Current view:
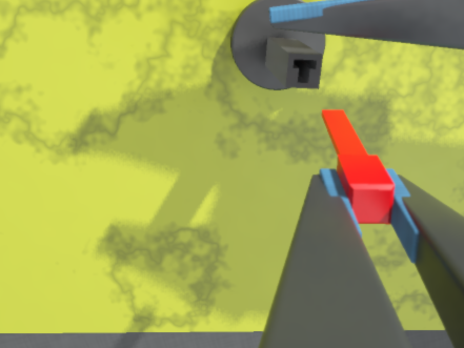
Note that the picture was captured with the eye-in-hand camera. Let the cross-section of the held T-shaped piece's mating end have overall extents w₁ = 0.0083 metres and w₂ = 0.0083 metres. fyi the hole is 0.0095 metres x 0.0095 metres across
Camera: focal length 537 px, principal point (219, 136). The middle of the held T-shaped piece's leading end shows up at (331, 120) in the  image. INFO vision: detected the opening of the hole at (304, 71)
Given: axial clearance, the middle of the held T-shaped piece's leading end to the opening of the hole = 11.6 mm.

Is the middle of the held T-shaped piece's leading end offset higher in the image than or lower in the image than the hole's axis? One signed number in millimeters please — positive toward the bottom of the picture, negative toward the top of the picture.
17.3
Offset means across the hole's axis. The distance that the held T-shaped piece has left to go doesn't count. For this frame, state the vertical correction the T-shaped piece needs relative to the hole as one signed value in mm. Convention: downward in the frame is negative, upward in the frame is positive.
+17.3 mm
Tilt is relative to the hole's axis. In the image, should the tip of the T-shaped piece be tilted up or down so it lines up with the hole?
down
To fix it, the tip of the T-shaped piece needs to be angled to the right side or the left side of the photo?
It needs to be angled to the left side.
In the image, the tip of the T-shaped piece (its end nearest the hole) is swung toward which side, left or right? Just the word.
right
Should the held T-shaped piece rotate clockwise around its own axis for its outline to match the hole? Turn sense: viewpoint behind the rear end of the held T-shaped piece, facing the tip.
yes
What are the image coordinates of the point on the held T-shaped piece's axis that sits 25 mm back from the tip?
(341, 141)
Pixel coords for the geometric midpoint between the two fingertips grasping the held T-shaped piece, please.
(355, 181)
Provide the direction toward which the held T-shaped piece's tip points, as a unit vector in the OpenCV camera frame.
[0.06, -0.33, 0.94]
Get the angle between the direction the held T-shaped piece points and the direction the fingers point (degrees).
1
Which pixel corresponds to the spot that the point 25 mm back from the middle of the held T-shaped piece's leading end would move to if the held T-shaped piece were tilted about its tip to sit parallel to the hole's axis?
(352, 139)
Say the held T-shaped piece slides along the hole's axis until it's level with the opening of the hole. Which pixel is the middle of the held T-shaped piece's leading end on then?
(324, 112)
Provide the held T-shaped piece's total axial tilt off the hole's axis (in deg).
8
